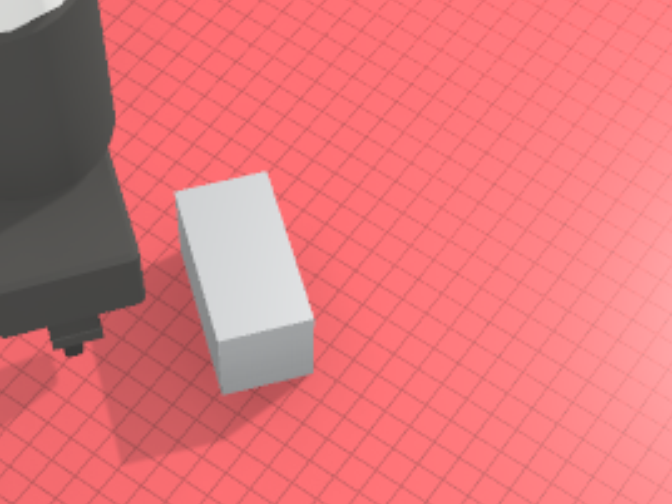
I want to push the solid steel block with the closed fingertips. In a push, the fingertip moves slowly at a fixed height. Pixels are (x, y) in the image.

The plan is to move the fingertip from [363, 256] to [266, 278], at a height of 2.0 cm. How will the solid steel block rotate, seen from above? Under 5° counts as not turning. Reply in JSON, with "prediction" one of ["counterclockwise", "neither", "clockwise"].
{"prediction": "neither"}
